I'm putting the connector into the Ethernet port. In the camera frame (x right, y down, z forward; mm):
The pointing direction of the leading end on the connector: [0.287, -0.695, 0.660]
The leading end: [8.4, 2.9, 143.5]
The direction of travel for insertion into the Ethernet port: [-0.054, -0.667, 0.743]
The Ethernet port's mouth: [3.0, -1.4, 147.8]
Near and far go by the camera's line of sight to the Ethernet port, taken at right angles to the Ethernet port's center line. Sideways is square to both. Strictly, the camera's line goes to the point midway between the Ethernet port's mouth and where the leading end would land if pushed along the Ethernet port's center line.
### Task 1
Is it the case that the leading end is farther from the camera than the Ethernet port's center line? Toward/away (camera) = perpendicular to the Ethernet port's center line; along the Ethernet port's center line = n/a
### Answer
Yes

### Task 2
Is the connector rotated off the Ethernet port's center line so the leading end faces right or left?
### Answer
Right

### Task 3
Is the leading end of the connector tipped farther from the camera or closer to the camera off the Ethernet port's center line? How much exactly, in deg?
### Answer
Closer, 2°

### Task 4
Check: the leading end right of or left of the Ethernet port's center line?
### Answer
Right
